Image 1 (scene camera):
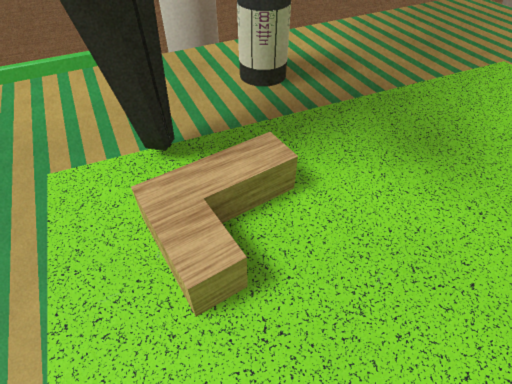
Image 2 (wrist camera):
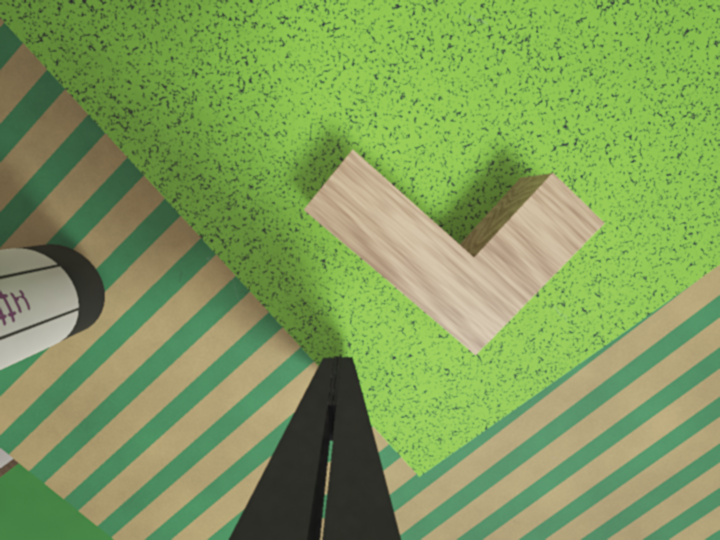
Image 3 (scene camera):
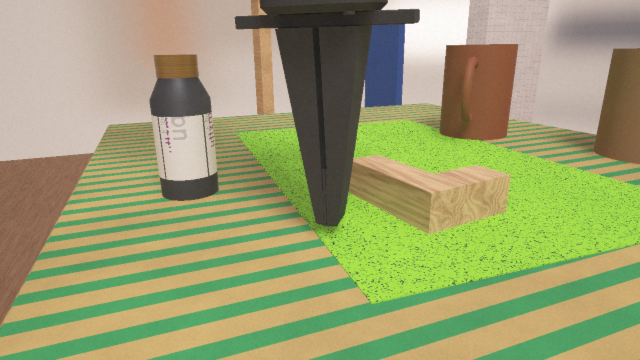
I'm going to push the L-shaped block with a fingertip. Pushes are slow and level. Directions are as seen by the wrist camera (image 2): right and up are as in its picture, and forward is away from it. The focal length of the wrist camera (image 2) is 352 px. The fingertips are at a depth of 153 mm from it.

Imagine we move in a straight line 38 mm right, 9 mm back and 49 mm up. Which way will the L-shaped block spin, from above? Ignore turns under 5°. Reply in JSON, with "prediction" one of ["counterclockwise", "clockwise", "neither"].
{"prediction": "neither"}

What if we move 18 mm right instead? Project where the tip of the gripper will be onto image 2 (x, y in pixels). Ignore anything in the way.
[380, 370]
